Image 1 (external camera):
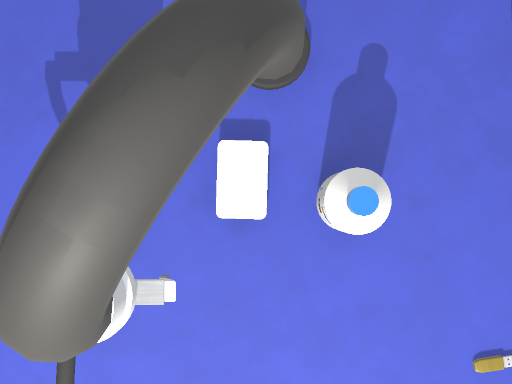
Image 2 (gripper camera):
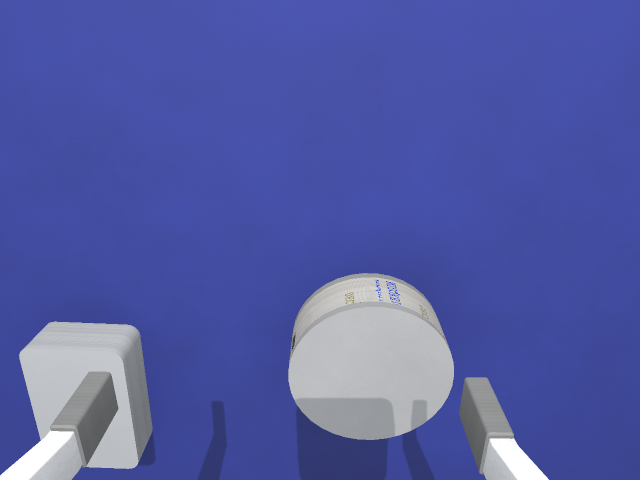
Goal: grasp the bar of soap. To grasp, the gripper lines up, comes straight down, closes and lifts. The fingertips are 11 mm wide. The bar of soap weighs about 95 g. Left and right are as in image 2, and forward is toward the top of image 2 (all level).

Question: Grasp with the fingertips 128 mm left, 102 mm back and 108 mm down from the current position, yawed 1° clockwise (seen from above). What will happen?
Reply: It's held firmly, and lifts cleanly.
